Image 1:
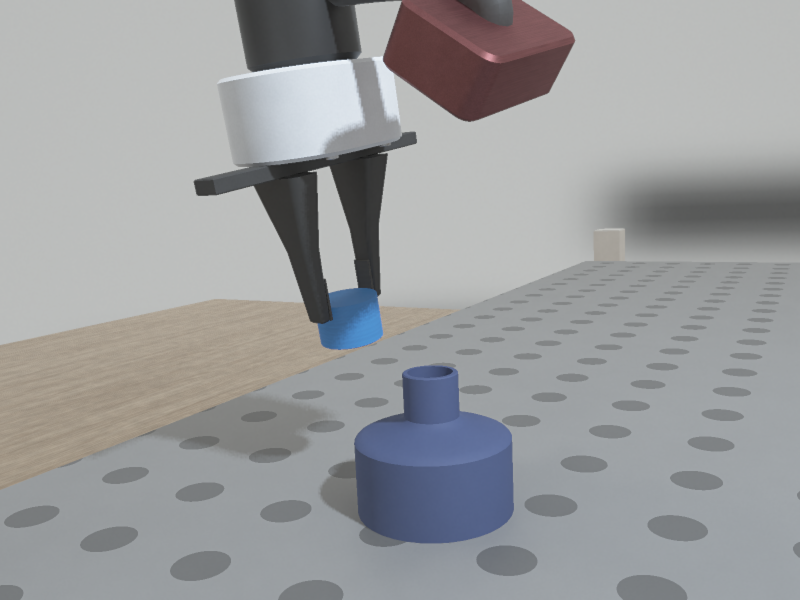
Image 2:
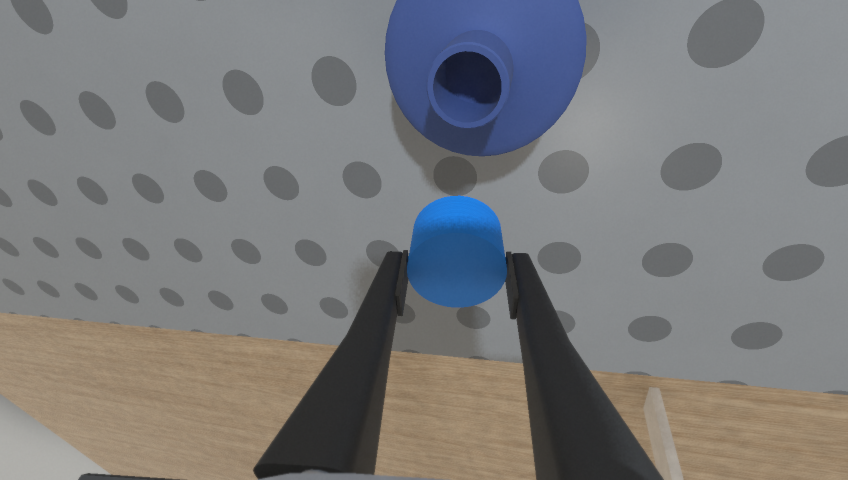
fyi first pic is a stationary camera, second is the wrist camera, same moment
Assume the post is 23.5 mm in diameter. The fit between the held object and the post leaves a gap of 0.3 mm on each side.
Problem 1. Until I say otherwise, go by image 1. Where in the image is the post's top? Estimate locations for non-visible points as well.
(430, 371)
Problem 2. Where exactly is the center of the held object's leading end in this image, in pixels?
(352, 338)
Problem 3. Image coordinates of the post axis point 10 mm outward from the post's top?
(429, 348)
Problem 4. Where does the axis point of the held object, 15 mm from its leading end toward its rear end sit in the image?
(346, 306)
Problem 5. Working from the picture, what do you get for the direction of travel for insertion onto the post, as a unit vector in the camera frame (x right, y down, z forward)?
[0.05, 0.99, 0.15]
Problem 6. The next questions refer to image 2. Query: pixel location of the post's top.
(466, 88)
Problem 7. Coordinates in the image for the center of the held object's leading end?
(456, 233)
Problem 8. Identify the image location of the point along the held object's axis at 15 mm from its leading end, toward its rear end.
(456, 263)
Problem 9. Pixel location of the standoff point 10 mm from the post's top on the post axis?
(460, 99)
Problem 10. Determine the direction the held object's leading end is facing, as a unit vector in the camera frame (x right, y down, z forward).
[0.07, -0.60, 0.80]
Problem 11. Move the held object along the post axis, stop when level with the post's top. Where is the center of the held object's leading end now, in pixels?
(461, 215)
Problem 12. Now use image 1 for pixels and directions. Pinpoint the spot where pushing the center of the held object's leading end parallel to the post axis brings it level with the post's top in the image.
(353, 361)
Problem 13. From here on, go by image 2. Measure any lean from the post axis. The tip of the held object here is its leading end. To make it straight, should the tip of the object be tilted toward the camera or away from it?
The tip should be tilted 3° toward the camera.
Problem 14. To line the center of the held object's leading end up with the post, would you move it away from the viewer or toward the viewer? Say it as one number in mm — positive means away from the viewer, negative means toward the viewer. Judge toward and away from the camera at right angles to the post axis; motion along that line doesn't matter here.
-41
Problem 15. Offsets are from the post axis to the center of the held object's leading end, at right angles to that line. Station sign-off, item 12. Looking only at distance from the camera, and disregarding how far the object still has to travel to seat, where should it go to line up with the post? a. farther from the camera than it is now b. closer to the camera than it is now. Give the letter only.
b
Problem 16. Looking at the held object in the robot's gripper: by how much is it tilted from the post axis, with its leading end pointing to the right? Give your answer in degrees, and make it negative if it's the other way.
-9
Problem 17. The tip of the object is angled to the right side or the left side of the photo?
It is angled to the left side.
